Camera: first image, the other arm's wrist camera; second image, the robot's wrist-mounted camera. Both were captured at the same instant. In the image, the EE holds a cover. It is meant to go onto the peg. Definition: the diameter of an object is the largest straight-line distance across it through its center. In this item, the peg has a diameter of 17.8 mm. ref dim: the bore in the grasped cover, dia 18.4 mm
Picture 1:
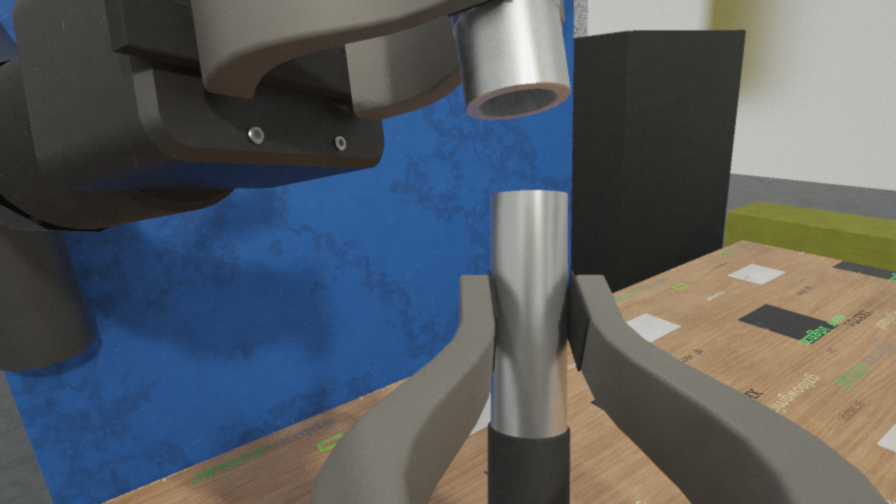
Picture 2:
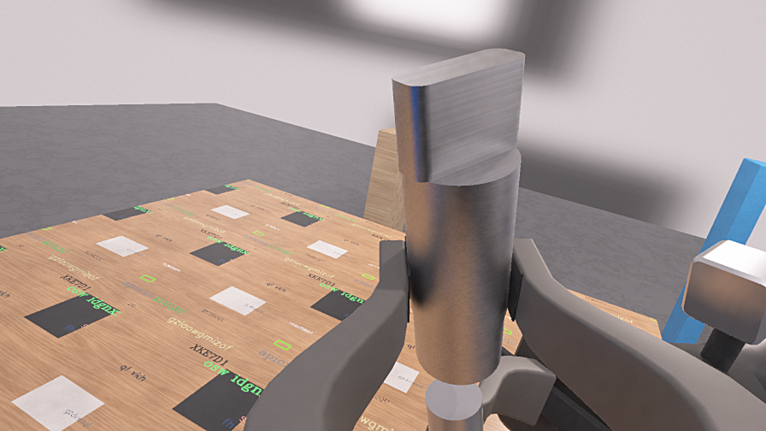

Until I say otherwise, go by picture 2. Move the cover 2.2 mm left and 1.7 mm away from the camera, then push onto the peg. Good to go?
Not yet. Tilt the cover's tail end 3 degrees left and 8 degrees away from the camera, pivoting on its leading end. Then make that move, and guide it straight on.
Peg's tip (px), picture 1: [528, 194]
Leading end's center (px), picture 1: [517, 103]
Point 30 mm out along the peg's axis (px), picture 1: [528, 65]
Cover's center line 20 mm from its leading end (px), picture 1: [505, 19]
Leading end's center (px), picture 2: [457, 349]
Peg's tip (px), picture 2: [453, 396]
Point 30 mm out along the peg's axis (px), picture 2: [447, 320]
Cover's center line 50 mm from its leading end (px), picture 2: [459, 203]
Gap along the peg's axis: 21.0 mm
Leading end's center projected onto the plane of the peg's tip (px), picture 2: [461, 400]
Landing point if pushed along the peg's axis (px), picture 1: [517, 194]
